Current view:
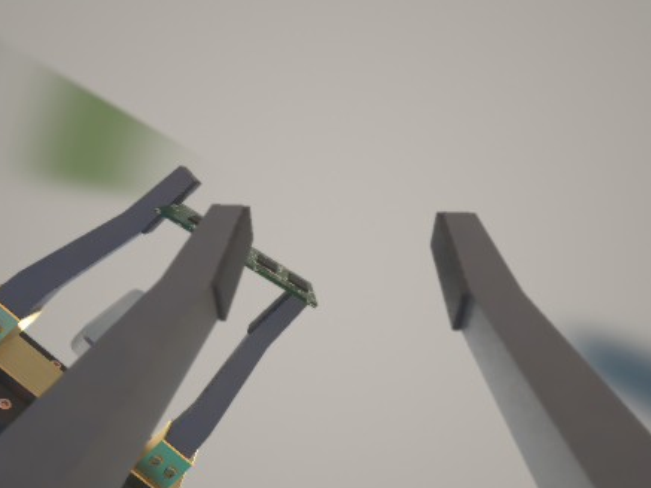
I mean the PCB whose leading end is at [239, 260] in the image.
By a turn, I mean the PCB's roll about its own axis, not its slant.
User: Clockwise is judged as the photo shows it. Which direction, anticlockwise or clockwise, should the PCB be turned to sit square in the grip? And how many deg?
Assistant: Clockwise, 13.7°
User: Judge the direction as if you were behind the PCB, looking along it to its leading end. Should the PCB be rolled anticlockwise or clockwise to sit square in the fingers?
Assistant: Anticlockwise
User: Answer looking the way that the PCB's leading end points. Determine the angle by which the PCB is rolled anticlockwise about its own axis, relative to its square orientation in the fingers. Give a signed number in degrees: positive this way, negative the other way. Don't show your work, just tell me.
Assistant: -13.7
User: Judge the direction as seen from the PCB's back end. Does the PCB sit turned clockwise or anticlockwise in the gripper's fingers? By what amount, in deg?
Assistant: Clockwise, 13.7°
